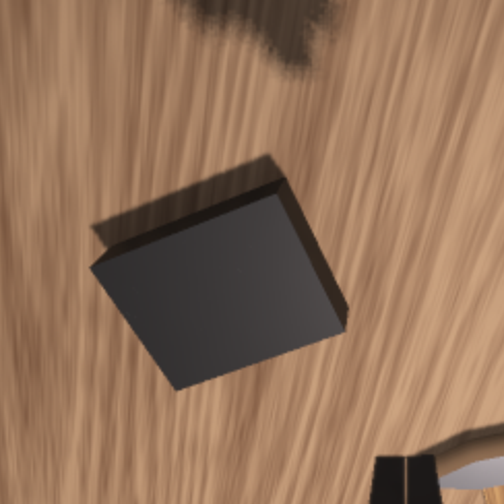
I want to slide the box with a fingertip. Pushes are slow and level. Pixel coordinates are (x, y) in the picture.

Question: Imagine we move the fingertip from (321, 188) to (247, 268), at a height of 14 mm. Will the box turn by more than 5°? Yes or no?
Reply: No
